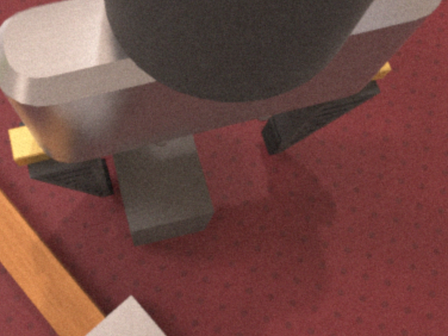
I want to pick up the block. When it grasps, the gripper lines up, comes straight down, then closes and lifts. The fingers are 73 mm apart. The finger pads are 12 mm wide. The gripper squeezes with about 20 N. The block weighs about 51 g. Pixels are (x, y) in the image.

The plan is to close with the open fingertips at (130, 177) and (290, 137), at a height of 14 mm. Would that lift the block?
No.
